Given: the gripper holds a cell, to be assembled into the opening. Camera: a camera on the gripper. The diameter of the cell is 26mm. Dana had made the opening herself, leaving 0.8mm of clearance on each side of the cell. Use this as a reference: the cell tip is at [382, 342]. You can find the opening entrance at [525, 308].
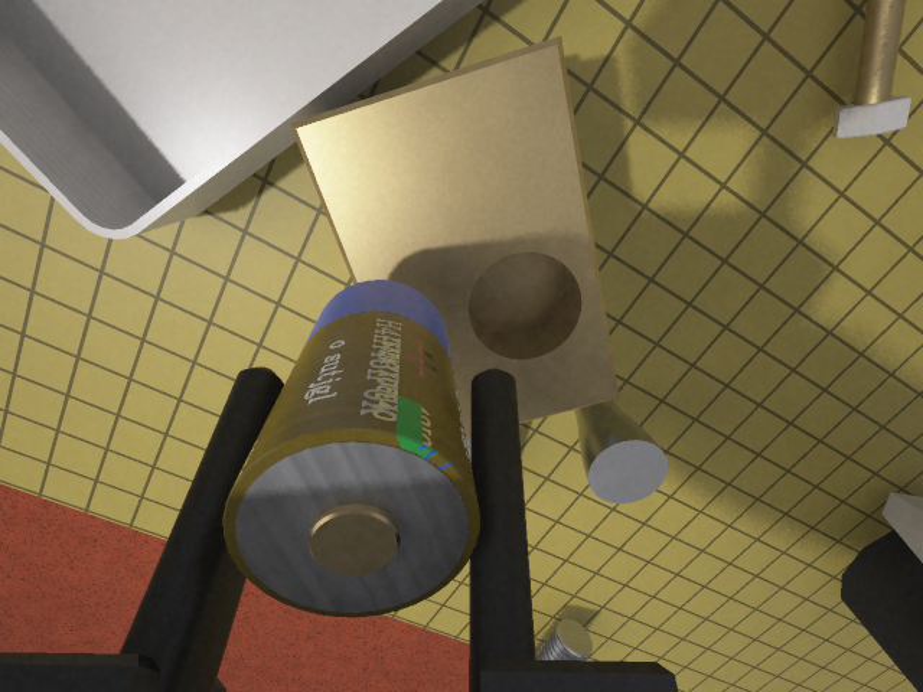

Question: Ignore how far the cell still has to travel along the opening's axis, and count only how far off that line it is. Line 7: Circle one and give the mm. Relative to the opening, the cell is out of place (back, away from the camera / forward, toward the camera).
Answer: Forward, toward the camera, 3 mm
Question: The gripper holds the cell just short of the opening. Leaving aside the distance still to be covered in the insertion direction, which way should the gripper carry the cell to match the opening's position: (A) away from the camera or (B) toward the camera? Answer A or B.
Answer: A
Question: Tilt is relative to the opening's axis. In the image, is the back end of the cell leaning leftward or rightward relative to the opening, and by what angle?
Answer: Rightward, 4°
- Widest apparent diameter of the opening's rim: 115 px
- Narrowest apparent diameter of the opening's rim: 105 px
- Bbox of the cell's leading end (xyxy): [315, 279, 446, 398]
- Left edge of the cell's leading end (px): [316, 348]
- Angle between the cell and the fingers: 25 deg
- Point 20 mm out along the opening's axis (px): [540, 341]
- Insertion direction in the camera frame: [-0.04, -0.42, 0.90]
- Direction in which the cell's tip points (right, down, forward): [-0.11, -0.42, 0.90]
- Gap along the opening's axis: 20 mm
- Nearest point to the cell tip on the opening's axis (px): [540, 342]
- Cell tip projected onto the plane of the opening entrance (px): [393, 308]
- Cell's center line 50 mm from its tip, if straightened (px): [321, 538]
